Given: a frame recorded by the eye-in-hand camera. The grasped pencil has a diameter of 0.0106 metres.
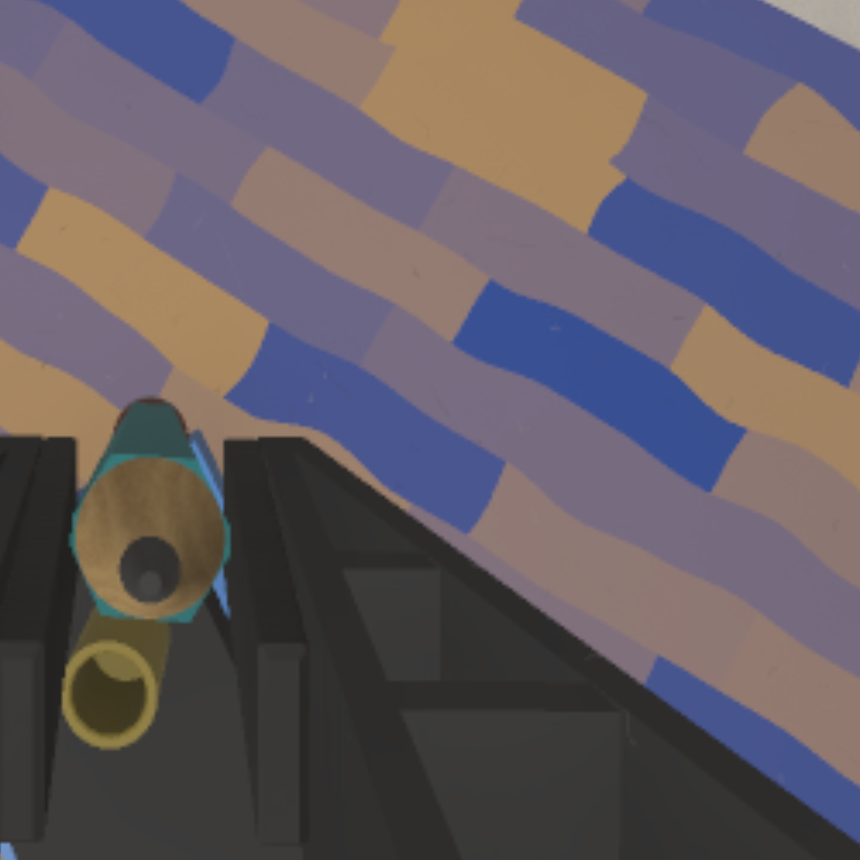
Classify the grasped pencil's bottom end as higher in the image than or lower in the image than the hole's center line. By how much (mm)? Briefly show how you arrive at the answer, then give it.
Leading end at (150, 433), hole at (108, 694)
Gap along the axis ≈ 12.3 mm
Pushed straight in, it lands at (156, 422)
Its miss has a component of 273.0 px up in the image
Scale that way ≈ 6.9 px/mm
Offset = 273.0 / 6.9 = 39.6 mm
Final answer: higher, 39.6 mm
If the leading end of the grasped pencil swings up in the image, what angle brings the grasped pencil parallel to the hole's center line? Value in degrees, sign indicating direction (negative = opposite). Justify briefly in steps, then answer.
Leading end at (150, 433)
50 mm back along its center line: (150, 460)
If it were straight, that would be at (111, 499)
The difference has a component of 38.8 px up in the image
At about 9.85 px/mm, that's 38.8 / 9.85 = 3.9 mm
Its back end leans asin(3.9 / 50) = 4° that way, so its leading end points down in the image
Final answer: 4
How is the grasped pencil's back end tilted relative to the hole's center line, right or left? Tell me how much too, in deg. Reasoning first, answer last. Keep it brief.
Leading end at (150, 433)
50 mm back along its center line: (150, 460)
If it were straight, that would be at (111, 499)
The difference has a component of 38.3 px right
At about 9.27 px/mm, that's 38.3 / 9.27 = 4.1 mm
Its back end leans asin(4.1 / 50) = 5° that way, so its leading end points left
Final answer: right, 5 degrees
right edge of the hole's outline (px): (145, 695)
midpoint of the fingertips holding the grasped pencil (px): (150, 504)
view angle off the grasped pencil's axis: 3 degrees
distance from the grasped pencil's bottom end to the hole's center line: 40.3 mm
